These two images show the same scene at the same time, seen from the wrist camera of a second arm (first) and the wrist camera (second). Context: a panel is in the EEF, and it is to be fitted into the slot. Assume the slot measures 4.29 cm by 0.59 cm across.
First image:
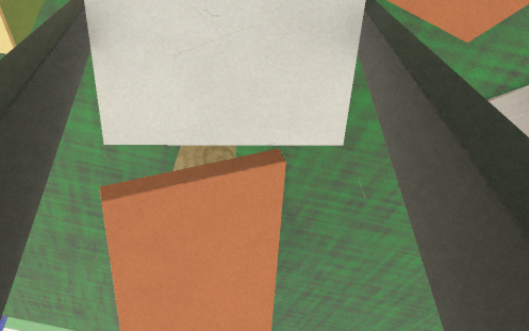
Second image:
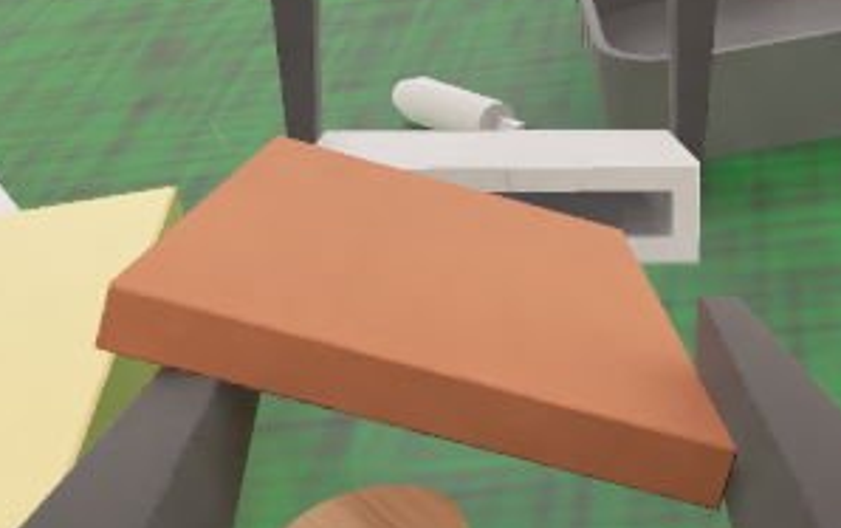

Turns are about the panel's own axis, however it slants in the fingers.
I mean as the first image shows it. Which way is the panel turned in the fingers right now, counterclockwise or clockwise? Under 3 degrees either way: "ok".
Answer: counterclockwise
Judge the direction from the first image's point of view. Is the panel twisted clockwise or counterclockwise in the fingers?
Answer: counterclockwise
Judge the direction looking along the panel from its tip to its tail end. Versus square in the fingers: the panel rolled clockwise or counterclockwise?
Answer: counterclockwise
